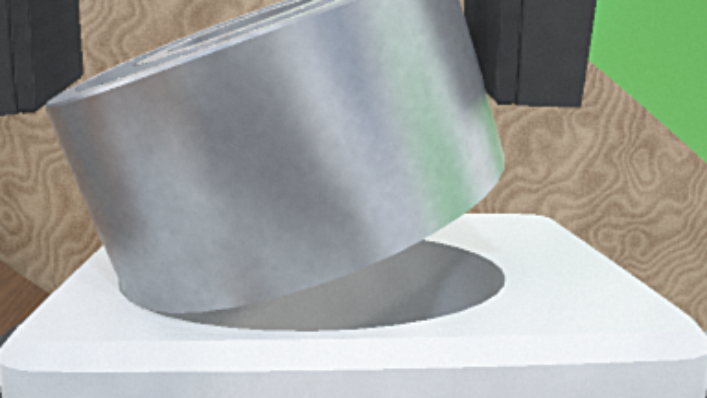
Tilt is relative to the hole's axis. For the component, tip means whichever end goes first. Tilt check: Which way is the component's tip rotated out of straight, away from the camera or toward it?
The tip is rotated 7° away from the camera.
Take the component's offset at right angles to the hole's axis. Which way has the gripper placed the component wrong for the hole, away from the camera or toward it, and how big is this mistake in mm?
Toward the camera, 3 mm.
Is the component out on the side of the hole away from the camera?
No
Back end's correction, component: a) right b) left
a
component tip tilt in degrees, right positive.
19
